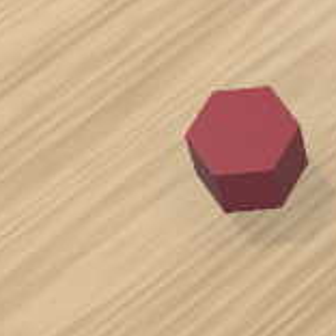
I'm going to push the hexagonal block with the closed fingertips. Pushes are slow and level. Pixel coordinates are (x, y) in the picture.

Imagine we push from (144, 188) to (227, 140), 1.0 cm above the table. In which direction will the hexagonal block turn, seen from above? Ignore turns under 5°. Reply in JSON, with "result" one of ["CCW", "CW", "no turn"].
{"result": "CW"}
